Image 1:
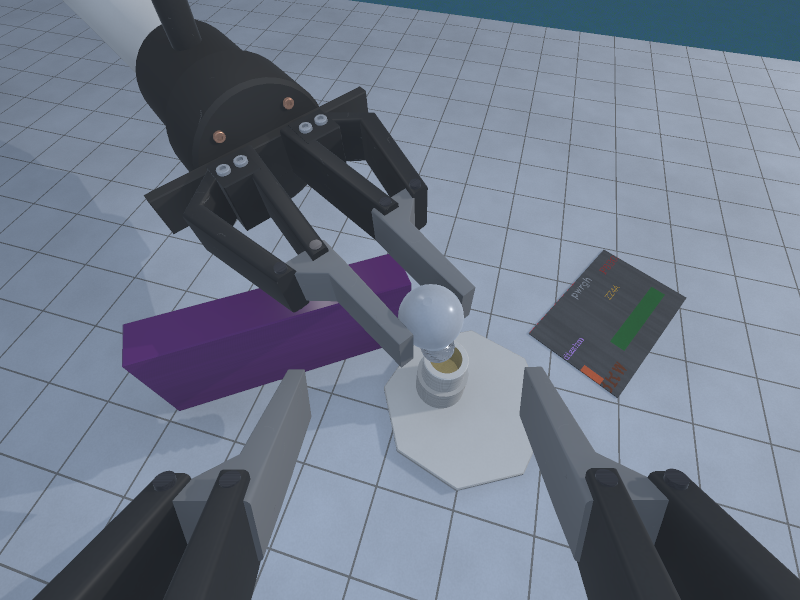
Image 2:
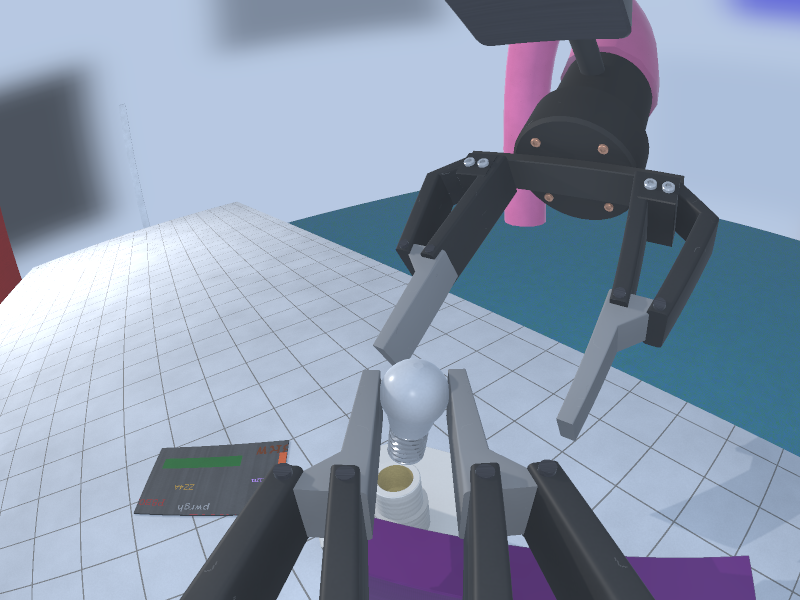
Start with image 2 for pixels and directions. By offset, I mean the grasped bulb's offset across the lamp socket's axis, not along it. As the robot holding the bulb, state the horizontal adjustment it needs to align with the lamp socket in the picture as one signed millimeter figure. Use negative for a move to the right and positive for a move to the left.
+5.6 mm
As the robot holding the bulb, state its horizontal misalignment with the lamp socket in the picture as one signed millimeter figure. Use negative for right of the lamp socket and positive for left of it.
-5.6 mm
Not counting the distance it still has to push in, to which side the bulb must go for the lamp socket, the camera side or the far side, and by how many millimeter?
To the far side, 1.8 mm.
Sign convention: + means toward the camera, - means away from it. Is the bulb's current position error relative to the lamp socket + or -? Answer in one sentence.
The error is +.
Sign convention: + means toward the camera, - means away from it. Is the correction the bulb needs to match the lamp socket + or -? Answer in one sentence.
The correction is -.
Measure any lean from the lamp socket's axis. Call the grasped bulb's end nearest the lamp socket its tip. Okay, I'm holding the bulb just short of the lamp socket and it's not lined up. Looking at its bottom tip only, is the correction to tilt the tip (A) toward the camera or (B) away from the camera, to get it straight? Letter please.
A
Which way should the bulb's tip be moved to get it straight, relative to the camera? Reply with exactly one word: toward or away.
toward
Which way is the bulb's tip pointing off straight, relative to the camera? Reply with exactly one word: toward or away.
away
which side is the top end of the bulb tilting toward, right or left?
right
